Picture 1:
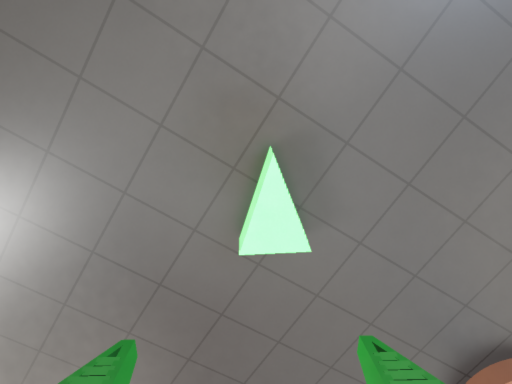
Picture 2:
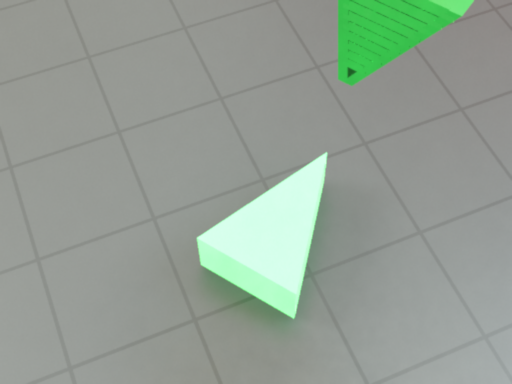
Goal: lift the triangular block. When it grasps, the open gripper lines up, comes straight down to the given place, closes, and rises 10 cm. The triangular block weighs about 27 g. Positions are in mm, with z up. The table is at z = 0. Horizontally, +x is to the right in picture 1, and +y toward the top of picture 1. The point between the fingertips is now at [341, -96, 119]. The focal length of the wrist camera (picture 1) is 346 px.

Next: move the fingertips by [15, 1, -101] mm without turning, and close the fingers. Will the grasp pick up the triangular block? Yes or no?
Yes

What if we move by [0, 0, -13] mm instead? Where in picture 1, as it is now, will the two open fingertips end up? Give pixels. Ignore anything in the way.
[147, 318] and [346, 315]

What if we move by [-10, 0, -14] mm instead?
[119, 317] and [317, 314]

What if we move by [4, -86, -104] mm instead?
[202, 328] and [305, 326]

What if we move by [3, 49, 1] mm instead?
[122, 206] and [387, 204]

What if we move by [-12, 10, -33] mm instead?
[126, 265] and [305, 263]

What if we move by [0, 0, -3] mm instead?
[139, 340] and [355, 337]
